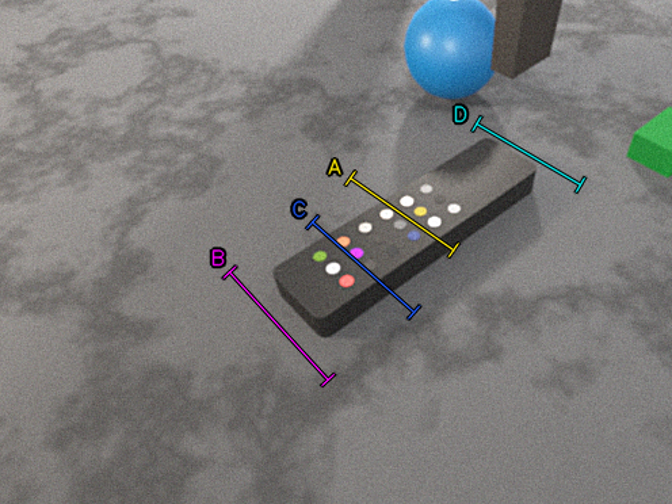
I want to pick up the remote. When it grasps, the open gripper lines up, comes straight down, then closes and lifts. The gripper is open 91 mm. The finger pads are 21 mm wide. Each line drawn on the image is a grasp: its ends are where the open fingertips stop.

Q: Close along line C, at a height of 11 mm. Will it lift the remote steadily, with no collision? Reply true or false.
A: true
